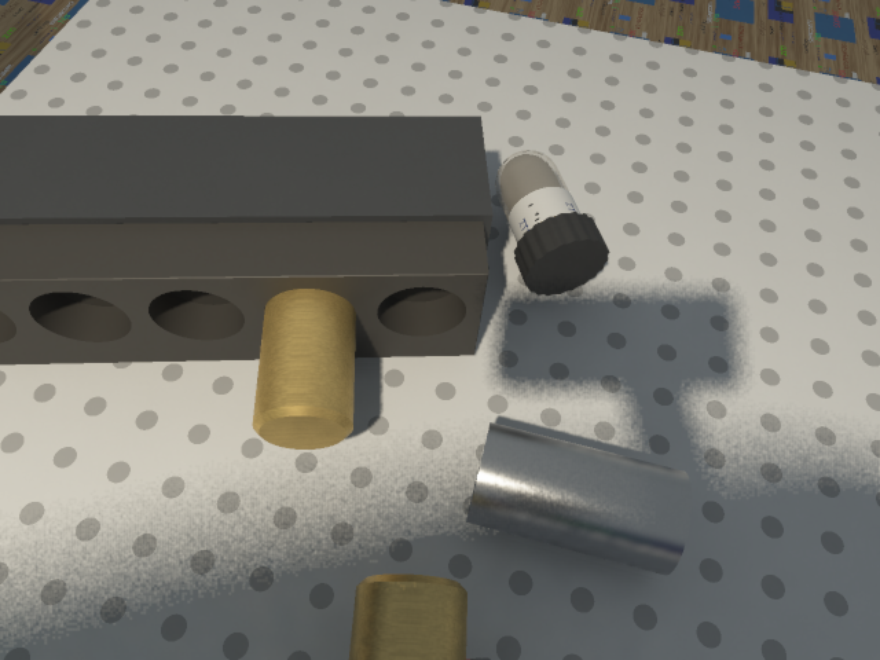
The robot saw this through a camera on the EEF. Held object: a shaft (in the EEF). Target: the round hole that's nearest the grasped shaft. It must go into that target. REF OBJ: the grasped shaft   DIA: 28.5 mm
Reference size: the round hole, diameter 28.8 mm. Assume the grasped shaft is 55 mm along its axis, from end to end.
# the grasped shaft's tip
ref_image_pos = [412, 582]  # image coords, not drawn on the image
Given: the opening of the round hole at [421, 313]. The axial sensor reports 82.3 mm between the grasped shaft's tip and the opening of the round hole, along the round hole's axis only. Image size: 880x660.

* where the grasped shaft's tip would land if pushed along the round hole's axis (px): [405, 314]
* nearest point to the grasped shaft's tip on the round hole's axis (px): [432, 580]
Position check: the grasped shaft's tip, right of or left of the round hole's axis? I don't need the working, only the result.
left
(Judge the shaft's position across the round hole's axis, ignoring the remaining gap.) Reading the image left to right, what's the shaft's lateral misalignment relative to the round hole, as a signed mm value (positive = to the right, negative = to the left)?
-5.2 mm
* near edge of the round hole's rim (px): [421, 287]
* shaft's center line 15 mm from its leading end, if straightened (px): [414, 646]
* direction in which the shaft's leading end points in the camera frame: [0.04, -0.87, 0.49]
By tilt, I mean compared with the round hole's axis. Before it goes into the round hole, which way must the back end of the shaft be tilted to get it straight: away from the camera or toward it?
The back end must be tilted 2.5° toward the camera.
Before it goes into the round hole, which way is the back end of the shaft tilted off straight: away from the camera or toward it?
The back end is tilted 2.5° away from the camera.
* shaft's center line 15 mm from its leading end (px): [408, 646]
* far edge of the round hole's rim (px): [422, 336]
